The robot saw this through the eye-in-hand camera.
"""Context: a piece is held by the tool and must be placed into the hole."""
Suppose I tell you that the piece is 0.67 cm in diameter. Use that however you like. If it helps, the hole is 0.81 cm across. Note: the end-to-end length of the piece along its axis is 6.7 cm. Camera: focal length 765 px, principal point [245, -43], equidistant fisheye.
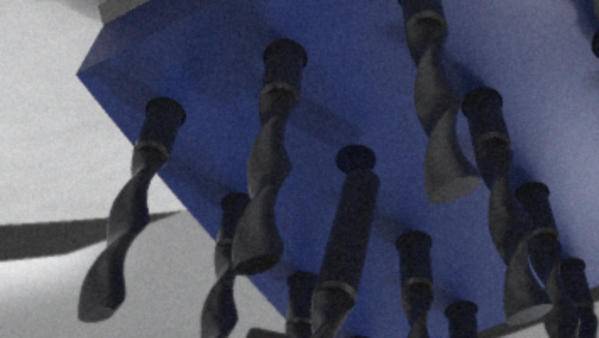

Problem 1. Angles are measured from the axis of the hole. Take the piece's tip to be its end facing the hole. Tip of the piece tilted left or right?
Right
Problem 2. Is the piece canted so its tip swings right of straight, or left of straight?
Right
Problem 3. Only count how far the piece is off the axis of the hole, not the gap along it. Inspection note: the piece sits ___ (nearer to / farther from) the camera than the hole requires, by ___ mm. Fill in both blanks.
Nearer to, 2.9 mm
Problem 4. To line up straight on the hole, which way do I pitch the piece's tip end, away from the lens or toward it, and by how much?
Toward the lens, 3°
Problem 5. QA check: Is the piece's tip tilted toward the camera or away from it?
The tip is tilted 3° away from the camera.
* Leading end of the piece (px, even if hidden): [362, 180]
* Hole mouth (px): [355, 160]
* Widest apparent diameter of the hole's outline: 41 px
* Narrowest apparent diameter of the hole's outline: 31 px
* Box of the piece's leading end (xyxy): [348, 169, 377, 192]
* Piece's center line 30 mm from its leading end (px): [334, 297]
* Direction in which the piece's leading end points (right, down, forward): [0.26, -0.36, 0.90]
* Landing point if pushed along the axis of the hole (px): [362, 148]
